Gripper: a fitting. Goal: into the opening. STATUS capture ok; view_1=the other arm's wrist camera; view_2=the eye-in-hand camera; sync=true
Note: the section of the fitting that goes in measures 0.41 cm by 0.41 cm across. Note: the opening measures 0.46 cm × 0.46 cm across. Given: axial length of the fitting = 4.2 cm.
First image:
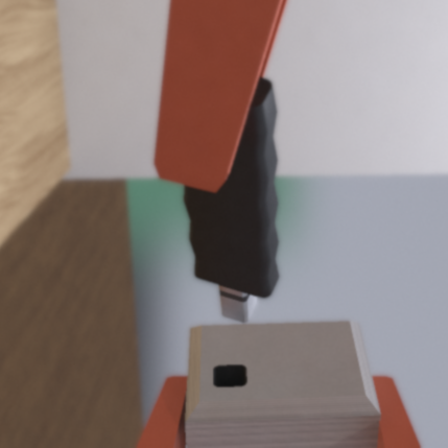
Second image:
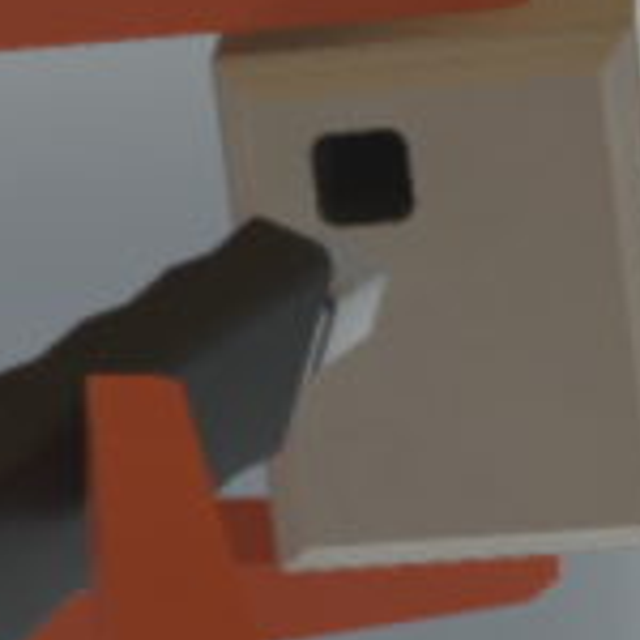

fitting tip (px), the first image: [239, 309]
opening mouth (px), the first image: [230, 375]
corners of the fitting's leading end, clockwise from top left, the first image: [231, 293], [258, 301], [247, 325], [220, 316]
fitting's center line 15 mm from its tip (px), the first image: [234, 243]
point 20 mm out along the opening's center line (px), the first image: [228, 260]
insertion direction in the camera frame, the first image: [-0.03, 0.87, 0.48]
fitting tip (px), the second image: [342, 284]
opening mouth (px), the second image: [362, 178]
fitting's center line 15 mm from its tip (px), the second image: [191, 385]
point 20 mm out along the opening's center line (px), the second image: [327, 311]
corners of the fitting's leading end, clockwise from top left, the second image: [315, 227], [391, 264], [368, 340], [293, 303]
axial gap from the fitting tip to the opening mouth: 12.1 mm
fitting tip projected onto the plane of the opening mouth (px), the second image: [362, 205]
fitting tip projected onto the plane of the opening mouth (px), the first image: [239, 376]

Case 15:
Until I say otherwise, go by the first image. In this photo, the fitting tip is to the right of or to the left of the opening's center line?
right

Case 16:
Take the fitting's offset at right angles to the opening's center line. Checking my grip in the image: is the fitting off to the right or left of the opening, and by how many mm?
Right, 1.4 mm

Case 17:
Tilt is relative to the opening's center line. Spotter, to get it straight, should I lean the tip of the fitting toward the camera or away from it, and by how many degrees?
Toward the camera, 21°

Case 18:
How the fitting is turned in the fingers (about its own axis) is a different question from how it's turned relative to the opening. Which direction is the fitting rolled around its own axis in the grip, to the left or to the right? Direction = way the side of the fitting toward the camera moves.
left

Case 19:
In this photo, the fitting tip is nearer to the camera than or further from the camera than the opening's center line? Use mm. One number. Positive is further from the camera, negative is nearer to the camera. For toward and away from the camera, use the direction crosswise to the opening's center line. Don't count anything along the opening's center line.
-0.2

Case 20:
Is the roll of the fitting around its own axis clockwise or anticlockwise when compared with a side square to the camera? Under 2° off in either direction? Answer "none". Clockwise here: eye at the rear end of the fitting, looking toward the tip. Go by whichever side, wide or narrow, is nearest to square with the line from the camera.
clockwise

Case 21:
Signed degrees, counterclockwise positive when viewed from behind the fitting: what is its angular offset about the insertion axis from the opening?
-24

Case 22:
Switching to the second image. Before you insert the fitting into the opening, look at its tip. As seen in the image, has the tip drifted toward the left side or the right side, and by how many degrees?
The right side, 20 degrees

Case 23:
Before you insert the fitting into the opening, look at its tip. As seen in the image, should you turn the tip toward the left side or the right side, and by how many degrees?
The left side, 20 degrees
